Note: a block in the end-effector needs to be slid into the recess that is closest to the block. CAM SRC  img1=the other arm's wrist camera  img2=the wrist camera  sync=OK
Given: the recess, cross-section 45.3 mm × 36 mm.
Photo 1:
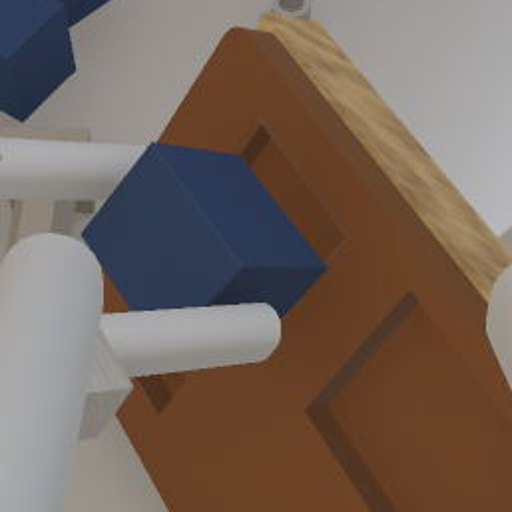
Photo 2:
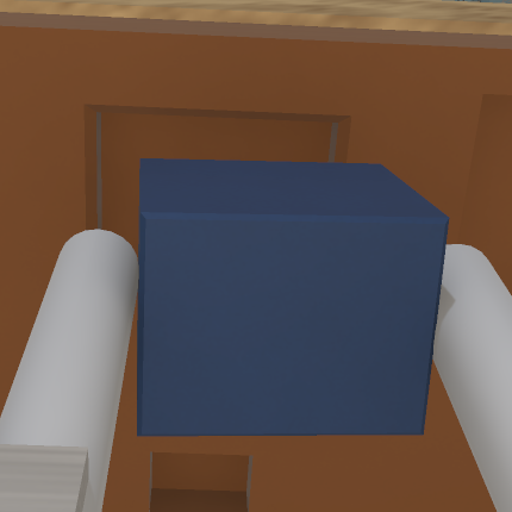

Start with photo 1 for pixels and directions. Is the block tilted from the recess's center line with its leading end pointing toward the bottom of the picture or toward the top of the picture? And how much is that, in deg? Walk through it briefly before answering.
Leading end at (246, 252)
30 mm back along its center line: (178, 250)
If it were straight, that would be at (166, 255)
The difference has a component of 4.8 px toward the top of the picture
At about 3.84 px/mm, that's 4.8 / 3.84 = 1.2 mm
Its rear end leans asin(1.2 / 30) = 2° that way, so its leading end points toward the bottom of the picture
Final answer: 2° down
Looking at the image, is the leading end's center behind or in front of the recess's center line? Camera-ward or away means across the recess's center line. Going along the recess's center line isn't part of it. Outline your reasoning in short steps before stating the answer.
Photo 1: leading end at (246, 252), recess at (264, 223)
Photo 2: leading end at (256, 251), recess at (213, 210)
Let g be the gap along the axis, d the offset away from photo 1's camera, and s the offset downward in photo 1
s ≈ 8.3 mm
In photo 1 it looks 4.8 mm out along the axis: 0.69 g + 0.72 d - 0.01 s = 4.8
In photo 2 it looks 7.9 mm across the axis (right is positive): -0.72 d + 0.7 s = 7.9
Solving: g = 10.1 mm, d = -2.9 mm
Final answer: in front
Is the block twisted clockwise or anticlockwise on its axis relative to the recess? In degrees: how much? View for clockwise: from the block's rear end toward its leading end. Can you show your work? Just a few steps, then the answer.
Across its leading end, its midline runs from (207, 199) to (288, 309)
Matched to the recess, that would run from (207, 199) to (288, 309)
So it's rolled about 0°
Final answer: 0°
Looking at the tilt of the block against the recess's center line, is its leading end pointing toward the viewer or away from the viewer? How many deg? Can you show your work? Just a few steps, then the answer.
If it were straight, the block would be seen about 45° from end-on
It's seen about 36° from end-on
Its rear end leans 45 - 36 = 9° toward the viewer, so its leading end points away from the viewer
Final answer: 9° away
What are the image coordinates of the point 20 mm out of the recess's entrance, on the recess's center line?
(213, 223)
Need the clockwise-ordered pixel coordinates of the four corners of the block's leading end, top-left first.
(241, 158), (326, 268), (252, 348), (174, 238)
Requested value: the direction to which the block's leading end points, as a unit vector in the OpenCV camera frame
[0.61, 0.02, 0.79]
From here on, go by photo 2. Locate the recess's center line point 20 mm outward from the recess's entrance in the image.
(213, 254)
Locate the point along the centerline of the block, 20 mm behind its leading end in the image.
(271, 287)
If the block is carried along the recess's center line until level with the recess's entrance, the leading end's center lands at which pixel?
(253, 229)
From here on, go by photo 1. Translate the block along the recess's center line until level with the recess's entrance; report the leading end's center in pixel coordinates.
(271, 252)
